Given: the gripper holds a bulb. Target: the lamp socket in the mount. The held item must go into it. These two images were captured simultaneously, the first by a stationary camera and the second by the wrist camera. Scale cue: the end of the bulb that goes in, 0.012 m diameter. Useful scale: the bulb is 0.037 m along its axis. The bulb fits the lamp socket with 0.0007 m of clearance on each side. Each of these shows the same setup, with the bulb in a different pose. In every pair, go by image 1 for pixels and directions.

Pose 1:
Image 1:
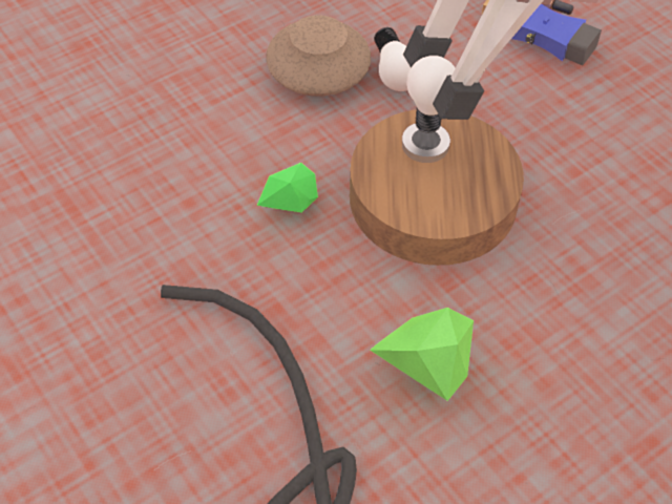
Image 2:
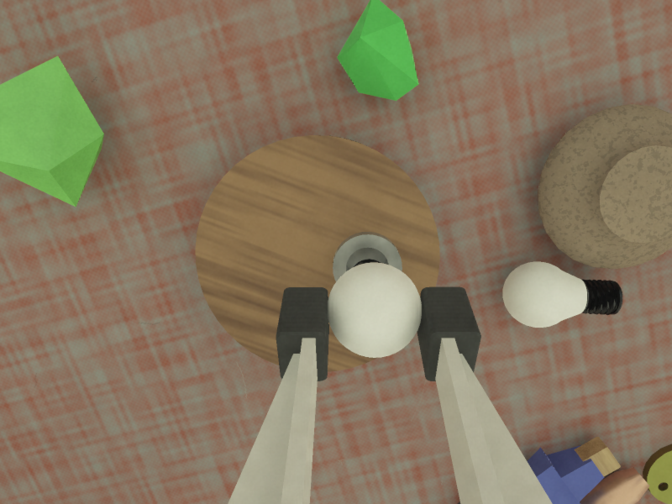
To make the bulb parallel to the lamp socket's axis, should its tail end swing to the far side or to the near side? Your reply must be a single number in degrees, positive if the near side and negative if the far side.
0
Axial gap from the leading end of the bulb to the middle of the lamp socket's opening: 9.8 mm

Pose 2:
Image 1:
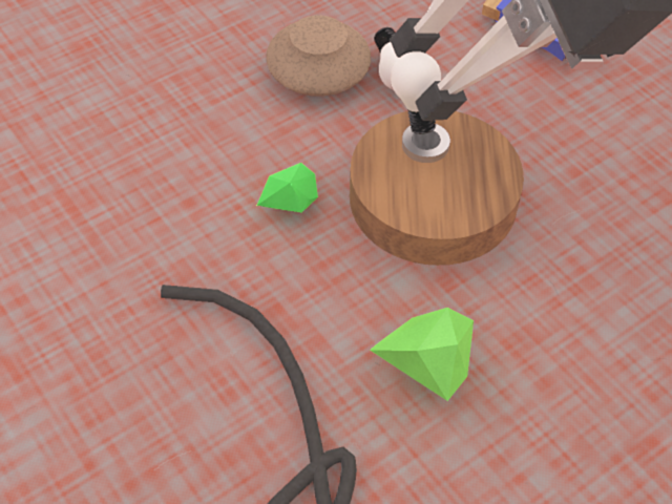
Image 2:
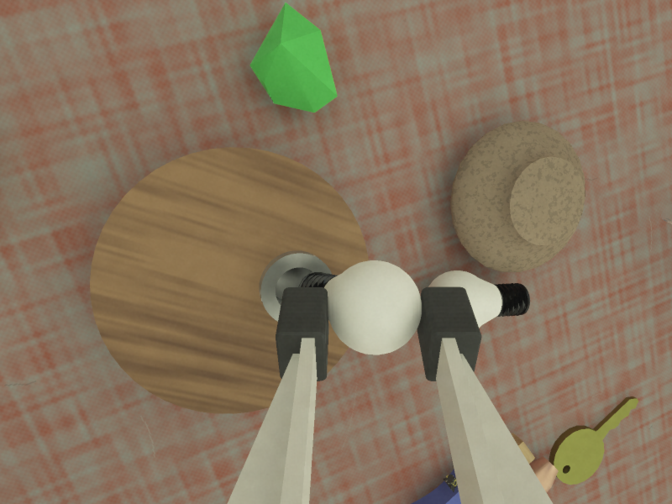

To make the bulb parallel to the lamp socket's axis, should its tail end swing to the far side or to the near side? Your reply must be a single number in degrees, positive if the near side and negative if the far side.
17
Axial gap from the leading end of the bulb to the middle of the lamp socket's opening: 3.2 mm

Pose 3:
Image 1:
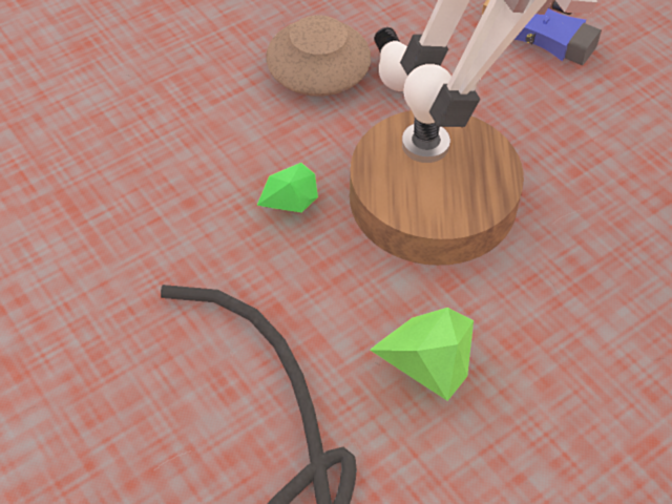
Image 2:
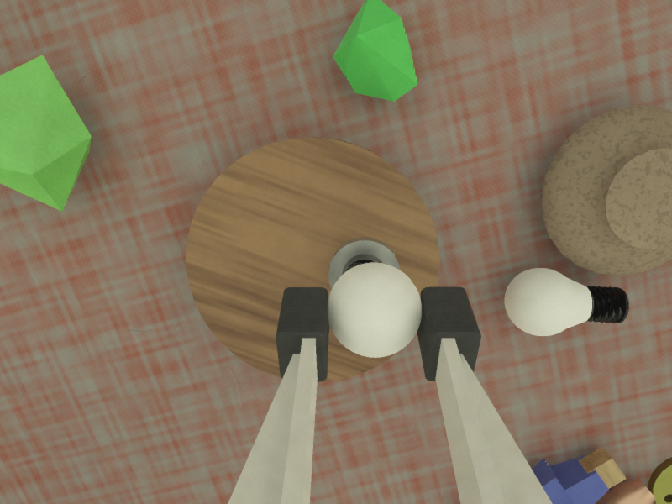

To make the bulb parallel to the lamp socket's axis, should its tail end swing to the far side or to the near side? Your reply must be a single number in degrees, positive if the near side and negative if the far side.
3
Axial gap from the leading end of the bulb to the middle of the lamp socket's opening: 4.2 mm

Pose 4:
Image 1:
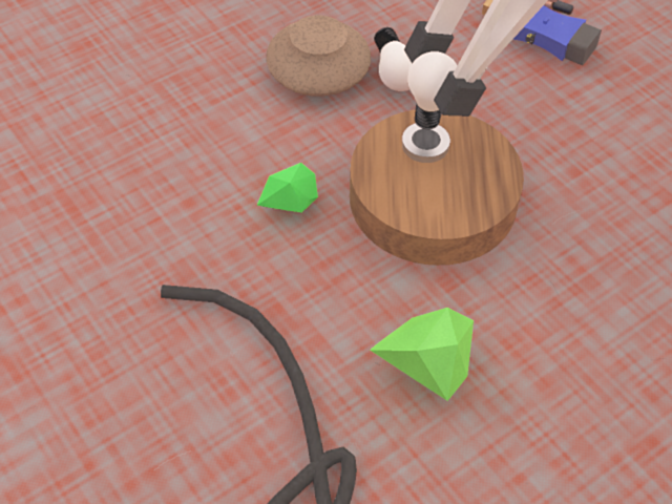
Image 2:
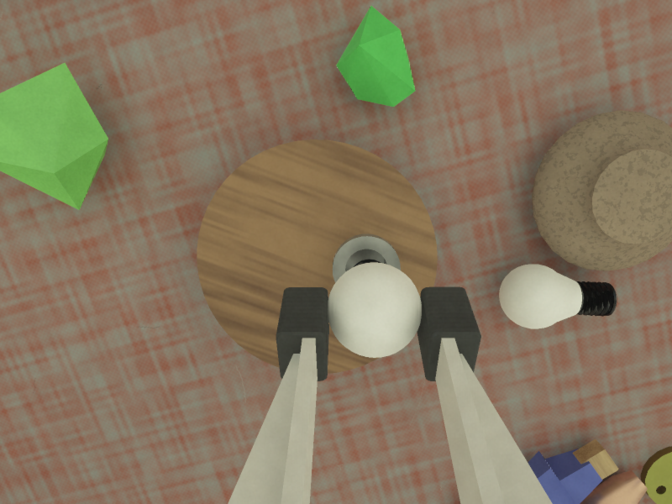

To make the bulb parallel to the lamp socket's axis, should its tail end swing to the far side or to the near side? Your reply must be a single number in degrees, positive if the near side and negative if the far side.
0
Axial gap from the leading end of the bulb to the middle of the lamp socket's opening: 12.2 mm

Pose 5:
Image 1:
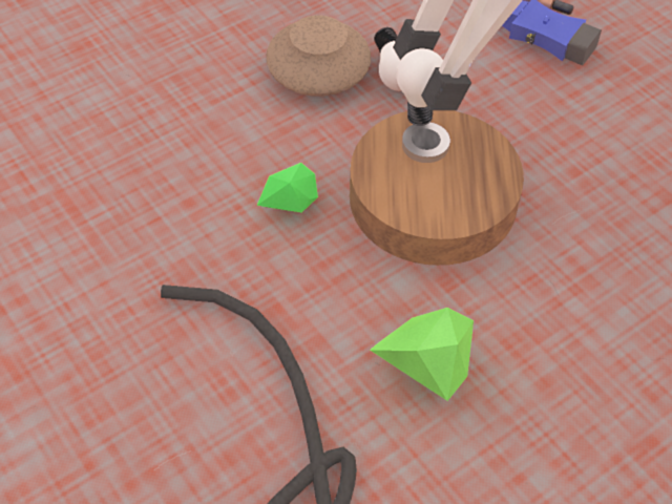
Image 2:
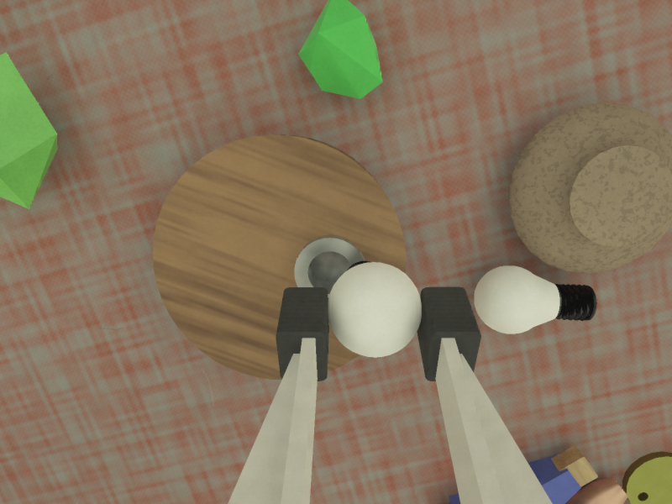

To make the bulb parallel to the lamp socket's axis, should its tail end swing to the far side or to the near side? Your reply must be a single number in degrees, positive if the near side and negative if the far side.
2
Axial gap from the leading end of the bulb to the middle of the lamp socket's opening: 4.0 mm
